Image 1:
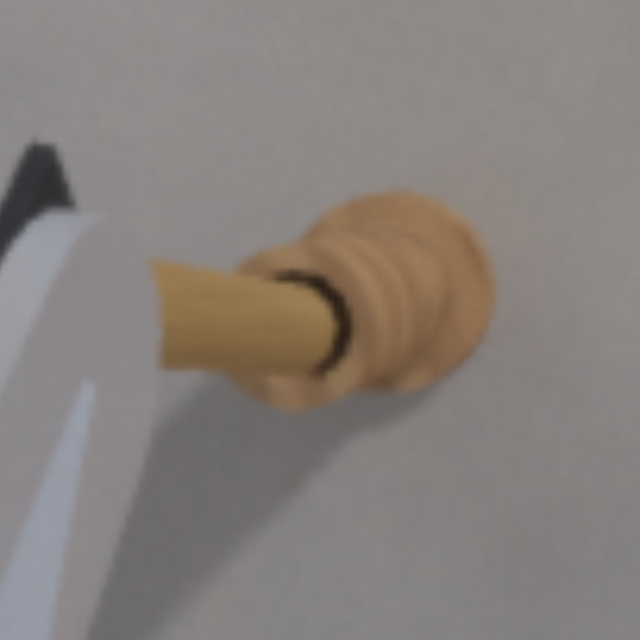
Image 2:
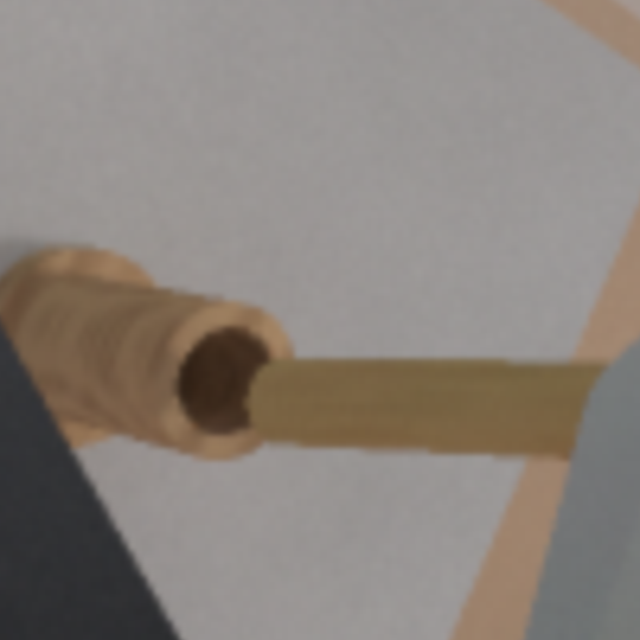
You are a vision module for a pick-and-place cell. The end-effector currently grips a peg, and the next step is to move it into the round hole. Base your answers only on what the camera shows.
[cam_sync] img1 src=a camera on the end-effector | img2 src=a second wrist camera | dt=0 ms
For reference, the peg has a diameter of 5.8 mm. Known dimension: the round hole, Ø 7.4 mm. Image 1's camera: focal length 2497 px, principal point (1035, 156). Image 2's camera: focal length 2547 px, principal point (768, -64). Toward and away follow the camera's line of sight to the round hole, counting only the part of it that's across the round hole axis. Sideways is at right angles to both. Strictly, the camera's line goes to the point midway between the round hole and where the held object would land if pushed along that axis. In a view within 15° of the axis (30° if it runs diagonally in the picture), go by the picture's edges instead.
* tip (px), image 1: (288, 329)
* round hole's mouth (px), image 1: (293, 328)
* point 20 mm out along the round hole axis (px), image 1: (185, 368)
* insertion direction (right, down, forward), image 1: [0.01, -0.05, 1.00]
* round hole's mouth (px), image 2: (227, 381)
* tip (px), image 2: (283, 401)
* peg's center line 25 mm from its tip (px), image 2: (536, 408)
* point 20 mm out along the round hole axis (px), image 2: (385, 418)
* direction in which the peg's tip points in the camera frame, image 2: [-0.74, 0.10, 0.67]
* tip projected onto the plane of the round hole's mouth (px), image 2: (243, 391)
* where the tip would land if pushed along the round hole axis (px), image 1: (314, 320)

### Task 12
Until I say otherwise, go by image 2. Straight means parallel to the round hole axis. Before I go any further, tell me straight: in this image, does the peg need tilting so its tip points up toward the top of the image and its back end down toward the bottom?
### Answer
Yes

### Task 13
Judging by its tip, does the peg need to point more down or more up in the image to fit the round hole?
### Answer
up

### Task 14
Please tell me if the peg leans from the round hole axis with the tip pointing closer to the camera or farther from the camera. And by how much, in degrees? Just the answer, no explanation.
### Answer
closer, 5 degrees

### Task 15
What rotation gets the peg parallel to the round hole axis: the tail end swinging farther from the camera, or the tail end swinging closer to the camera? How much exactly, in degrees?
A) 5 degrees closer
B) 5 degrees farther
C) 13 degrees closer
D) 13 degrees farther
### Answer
A

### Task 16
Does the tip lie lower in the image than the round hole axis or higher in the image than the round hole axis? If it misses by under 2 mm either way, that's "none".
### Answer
none

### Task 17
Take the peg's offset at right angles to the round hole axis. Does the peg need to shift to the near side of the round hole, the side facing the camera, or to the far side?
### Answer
near
